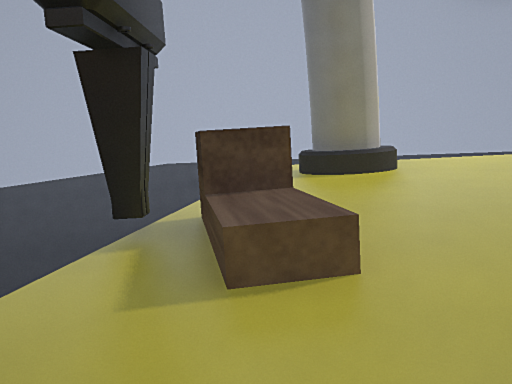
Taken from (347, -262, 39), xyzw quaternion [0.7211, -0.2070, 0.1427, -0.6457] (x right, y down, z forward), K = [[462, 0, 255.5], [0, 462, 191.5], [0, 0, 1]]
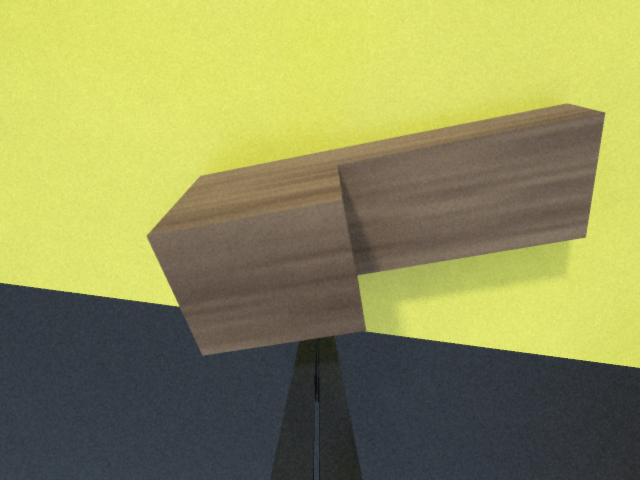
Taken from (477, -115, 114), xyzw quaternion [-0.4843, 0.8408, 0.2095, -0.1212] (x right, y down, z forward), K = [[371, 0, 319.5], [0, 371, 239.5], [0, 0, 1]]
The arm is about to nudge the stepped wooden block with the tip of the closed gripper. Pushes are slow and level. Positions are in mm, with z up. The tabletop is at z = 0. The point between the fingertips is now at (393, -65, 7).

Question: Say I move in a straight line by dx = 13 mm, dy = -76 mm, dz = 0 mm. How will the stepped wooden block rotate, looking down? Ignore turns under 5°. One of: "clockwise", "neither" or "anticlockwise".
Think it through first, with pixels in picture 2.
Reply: The push goes from (317, 337) to (505, 218).
In picture 2, it goes mostly right.
The center of mass is at (346, 224). Projected to the push's height, it's at (344, 212).
The push's line passes below the center of mass.
Pushing right, below the center of mass, turns it counterclockwise.
Answer: anticlockwise

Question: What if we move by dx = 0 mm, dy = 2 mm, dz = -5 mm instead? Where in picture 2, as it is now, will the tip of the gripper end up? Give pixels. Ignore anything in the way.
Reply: (312, 330)

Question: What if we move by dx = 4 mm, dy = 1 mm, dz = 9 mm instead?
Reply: (309, 348)
